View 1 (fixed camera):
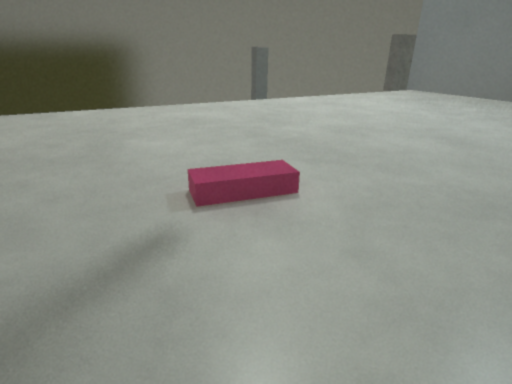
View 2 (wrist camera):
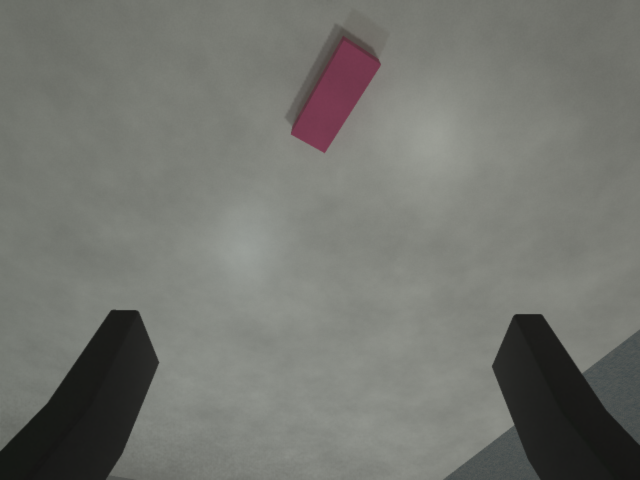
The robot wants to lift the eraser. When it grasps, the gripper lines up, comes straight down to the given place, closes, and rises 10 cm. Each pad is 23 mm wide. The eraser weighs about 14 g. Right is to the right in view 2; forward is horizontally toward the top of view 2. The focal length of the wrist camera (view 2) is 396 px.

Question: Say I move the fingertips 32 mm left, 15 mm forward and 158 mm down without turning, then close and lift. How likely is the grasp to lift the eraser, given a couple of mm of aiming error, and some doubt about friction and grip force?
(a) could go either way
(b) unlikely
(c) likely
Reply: b
